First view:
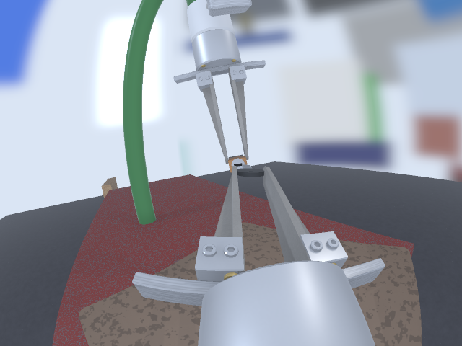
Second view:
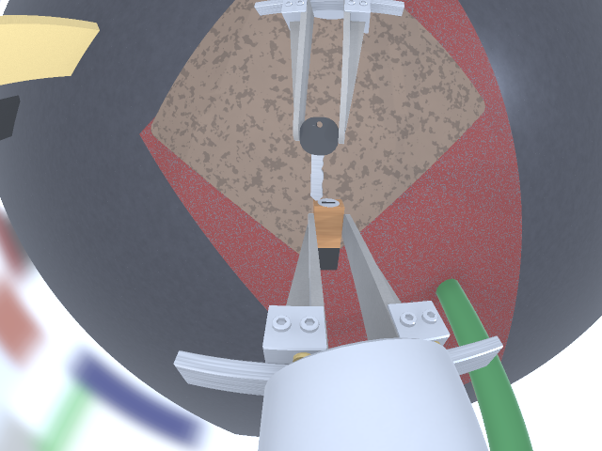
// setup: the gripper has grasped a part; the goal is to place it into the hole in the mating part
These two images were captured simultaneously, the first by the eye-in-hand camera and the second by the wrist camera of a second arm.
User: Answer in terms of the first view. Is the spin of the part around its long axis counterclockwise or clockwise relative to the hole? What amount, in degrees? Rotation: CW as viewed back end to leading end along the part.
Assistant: Can't tell exactly from this view: somewhere between 27.0° clockwise and 3.0° counterclockwise. A closer look or another angle would help.

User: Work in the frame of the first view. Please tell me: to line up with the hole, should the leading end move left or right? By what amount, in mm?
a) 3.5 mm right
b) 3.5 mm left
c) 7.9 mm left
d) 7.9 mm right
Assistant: c

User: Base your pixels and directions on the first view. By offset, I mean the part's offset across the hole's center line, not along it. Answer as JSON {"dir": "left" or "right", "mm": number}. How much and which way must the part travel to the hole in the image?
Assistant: {"dir": "left", "mm": 7.9}

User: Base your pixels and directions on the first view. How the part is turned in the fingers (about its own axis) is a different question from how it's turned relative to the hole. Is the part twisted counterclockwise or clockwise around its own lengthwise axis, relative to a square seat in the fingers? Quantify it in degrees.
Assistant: Unclear from this view: somewhere between 11.0° clockwise and 19.0° counterclockwise. I'd look again from closer, or from another side.

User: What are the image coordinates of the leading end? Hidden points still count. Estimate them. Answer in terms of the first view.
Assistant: (245, 165)

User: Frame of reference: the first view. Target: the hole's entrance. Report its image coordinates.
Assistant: (238, 164)

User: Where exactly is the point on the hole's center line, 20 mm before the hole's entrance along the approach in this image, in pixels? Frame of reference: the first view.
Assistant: (239, 167)

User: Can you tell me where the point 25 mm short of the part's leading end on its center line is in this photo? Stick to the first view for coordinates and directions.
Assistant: (247, 169)

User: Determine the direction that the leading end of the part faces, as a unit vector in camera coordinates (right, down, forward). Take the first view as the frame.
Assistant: [-0.02, -0.17, 0.99]

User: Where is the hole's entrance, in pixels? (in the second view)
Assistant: (328, 202)

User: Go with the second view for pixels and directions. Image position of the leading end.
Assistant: (317, 199)

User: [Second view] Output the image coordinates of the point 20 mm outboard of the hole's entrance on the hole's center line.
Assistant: (330, 174)

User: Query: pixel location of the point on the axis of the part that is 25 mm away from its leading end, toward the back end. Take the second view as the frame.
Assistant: (318, 163)

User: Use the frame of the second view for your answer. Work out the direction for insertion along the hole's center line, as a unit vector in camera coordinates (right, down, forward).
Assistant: [-0.02, 0.88, 0.48]

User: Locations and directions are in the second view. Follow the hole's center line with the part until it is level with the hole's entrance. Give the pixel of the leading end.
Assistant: (317, 201)

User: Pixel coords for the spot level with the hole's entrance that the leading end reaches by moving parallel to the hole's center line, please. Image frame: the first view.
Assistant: (245, 165)
